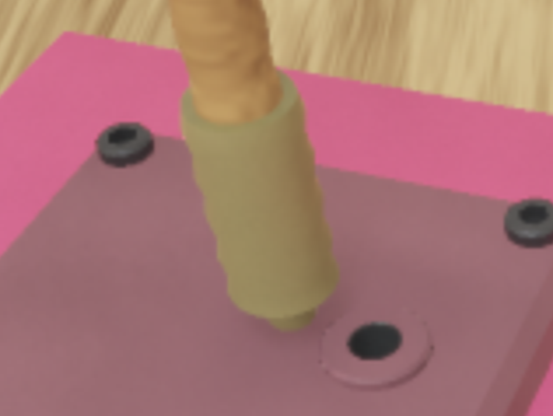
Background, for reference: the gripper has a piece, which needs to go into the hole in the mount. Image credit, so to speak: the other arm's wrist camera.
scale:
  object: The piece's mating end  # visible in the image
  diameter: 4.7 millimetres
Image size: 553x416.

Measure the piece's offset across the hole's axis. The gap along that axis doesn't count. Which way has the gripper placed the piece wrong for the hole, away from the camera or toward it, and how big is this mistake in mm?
Away from the camera, 5.8 mm.
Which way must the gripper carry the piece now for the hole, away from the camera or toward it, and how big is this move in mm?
Toward the camera, 5.8 mm.
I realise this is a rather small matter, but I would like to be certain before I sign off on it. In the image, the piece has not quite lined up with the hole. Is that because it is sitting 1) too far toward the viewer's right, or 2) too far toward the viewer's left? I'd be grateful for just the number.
2
